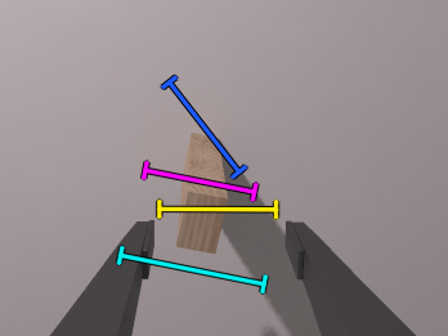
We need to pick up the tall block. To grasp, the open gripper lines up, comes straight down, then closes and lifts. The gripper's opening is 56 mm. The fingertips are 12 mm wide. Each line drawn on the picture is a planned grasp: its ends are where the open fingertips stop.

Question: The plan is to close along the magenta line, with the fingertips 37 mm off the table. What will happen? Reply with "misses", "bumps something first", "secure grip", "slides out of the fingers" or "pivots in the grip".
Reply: secure grip
